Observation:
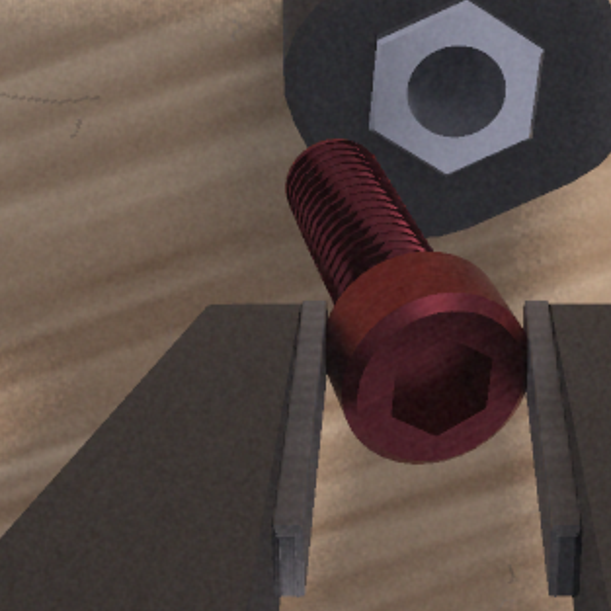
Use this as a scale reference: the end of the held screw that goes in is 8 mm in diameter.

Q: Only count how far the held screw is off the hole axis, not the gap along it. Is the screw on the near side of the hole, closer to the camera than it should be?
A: Yes

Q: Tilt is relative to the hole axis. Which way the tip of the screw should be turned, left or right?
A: It should be turned to the right.

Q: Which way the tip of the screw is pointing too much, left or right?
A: It points too much to the left.

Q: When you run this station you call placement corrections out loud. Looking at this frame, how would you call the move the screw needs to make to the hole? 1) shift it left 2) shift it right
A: 2

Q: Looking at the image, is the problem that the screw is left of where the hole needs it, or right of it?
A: It's left of it.
